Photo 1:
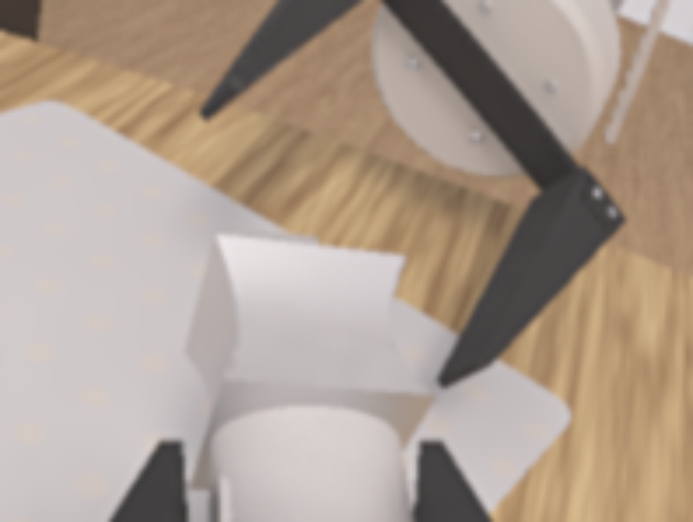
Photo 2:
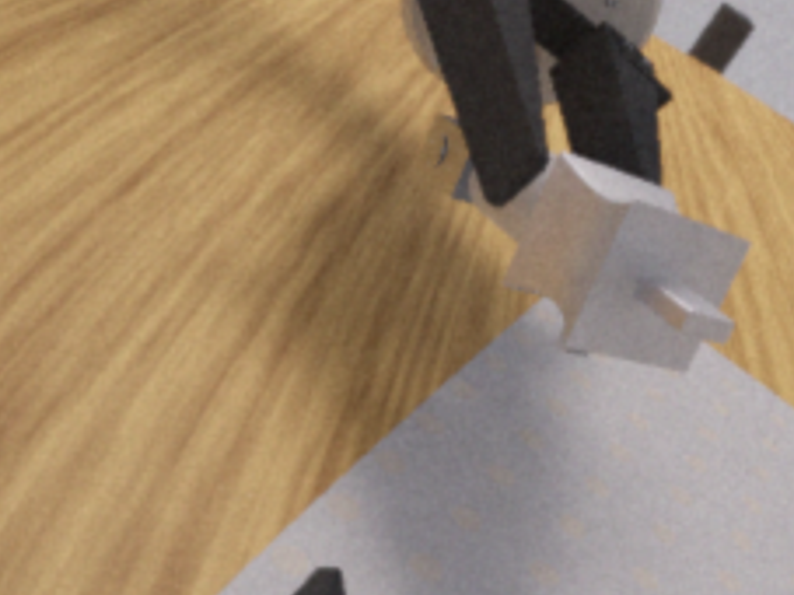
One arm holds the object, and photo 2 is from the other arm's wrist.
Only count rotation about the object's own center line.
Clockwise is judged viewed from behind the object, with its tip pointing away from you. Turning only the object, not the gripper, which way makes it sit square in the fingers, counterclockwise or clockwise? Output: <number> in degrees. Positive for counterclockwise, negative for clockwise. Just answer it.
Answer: 15
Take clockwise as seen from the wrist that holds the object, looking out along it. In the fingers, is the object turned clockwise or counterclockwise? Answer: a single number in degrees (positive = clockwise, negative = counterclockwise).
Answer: 15
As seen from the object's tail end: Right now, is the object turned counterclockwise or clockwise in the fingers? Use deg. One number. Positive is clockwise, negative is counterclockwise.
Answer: 15
